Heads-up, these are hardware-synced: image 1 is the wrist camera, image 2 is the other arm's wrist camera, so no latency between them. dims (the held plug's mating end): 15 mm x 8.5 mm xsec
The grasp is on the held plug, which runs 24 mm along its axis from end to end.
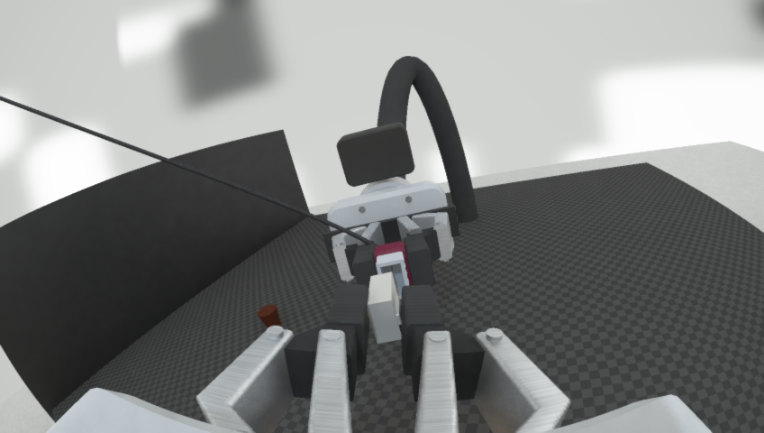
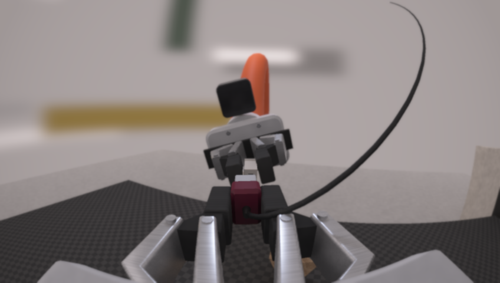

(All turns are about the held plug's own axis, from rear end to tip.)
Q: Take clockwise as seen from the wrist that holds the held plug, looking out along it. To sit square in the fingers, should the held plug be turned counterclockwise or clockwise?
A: clockwise

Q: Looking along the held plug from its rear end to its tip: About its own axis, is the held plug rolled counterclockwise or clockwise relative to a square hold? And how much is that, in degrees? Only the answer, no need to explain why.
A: counterclockwise, 14°

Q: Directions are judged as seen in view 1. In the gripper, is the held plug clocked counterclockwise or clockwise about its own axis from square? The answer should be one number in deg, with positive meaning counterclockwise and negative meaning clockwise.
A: 14

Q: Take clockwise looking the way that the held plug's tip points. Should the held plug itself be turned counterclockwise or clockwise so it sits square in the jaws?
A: clockwise
